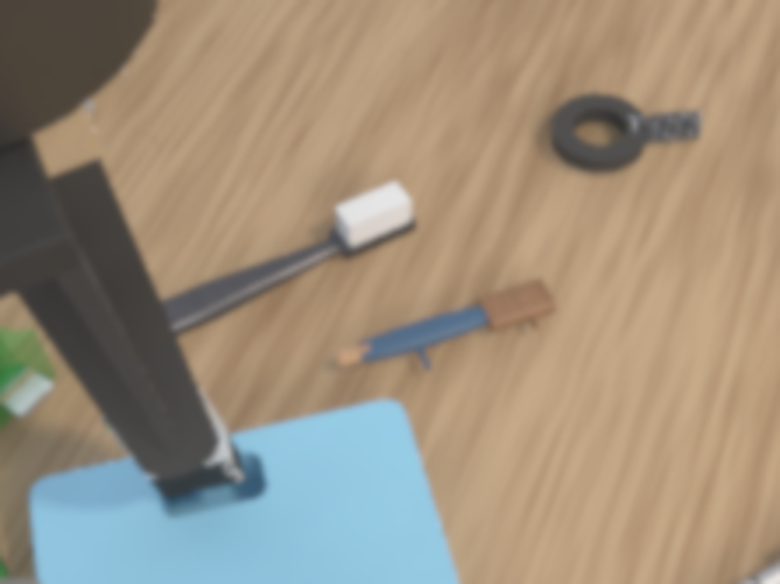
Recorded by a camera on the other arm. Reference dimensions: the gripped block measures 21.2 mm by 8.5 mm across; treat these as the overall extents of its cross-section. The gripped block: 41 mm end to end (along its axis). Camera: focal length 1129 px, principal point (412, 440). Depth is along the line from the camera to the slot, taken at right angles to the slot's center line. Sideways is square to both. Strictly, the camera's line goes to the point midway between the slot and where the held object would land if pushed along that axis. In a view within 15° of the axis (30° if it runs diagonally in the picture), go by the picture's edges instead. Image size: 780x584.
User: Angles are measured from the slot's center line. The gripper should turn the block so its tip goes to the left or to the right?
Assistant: So the tip goes to the left.
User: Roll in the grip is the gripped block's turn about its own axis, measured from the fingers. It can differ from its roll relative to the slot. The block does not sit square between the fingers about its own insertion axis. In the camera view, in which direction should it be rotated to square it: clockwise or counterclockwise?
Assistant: Counterclockwise
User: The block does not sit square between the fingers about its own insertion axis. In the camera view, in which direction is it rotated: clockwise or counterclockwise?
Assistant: Clockwise
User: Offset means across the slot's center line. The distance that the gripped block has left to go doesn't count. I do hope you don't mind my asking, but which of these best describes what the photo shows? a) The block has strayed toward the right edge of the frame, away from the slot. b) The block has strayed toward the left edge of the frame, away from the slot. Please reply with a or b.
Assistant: b
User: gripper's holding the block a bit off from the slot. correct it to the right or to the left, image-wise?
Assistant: to the right
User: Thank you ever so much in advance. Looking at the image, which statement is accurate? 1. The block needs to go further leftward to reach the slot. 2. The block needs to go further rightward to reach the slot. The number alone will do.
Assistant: 2
